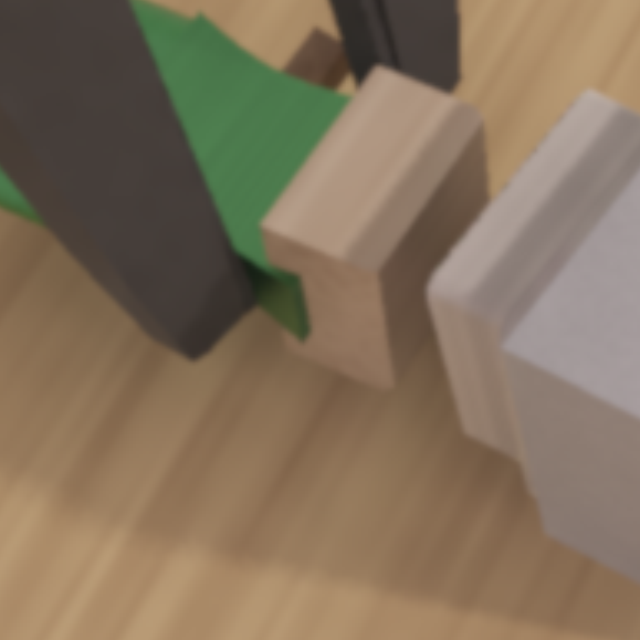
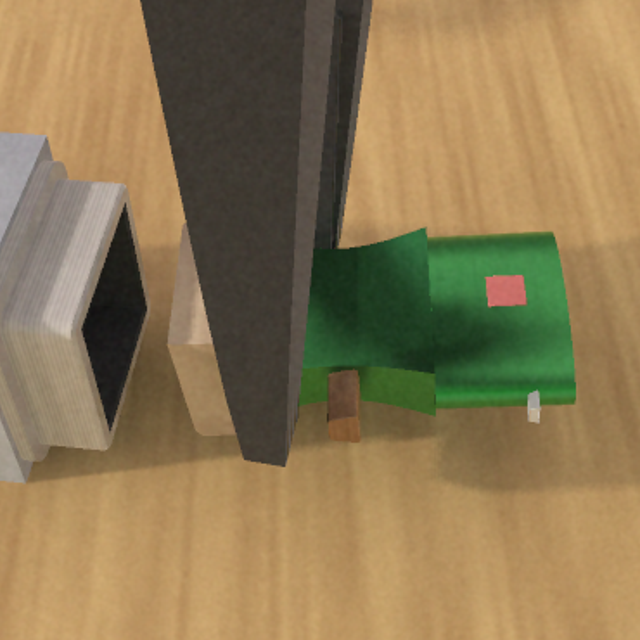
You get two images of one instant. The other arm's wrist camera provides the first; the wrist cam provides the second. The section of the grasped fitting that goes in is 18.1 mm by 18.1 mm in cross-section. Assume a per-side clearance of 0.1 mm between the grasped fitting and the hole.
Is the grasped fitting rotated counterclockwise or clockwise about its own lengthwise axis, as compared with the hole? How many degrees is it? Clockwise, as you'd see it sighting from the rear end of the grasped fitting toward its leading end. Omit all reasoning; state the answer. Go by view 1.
2° counterclockwise
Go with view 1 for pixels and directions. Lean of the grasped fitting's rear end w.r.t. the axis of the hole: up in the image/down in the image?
Down
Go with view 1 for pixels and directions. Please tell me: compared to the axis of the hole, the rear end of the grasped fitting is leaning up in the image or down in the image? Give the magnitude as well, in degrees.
3° down
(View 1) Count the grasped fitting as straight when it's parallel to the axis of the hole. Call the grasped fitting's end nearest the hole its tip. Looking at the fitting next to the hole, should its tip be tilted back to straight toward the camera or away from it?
Its tip should be tilted back toward the camera.
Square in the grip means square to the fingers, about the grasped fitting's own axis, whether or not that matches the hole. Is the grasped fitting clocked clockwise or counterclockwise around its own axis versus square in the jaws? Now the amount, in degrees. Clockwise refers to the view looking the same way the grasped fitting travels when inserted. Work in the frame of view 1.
3° counterclockwise
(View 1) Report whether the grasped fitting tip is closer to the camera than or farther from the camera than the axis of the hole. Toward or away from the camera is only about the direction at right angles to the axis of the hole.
Farther
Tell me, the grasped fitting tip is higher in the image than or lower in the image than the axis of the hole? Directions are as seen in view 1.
Lower
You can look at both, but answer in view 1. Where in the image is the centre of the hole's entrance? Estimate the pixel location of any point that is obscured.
(524, 263)
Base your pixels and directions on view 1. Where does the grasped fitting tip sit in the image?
(438, 255)
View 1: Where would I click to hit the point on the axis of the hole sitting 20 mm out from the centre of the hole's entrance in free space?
(322, 162)
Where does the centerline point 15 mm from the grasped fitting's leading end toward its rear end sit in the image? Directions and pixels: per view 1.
(277, 186)
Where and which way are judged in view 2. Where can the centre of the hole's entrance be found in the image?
(117, 318)
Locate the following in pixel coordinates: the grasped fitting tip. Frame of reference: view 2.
(189, 328)
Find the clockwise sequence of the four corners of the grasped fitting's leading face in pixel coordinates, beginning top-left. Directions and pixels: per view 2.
(182, 225), (207, 315), (195, 430), (167, 344)
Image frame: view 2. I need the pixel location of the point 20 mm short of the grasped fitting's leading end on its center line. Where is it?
(360, 321)
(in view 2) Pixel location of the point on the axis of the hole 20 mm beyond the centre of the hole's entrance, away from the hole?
(289, 333)
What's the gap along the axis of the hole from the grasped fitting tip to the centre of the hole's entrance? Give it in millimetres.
8 mm
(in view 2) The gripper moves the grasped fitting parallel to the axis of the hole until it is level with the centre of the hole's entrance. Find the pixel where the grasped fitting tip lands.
(124, 323)
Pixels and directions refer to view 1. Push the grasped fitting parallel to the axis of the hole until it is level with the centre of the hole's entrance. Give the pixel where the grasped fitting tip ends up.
(517, 294)
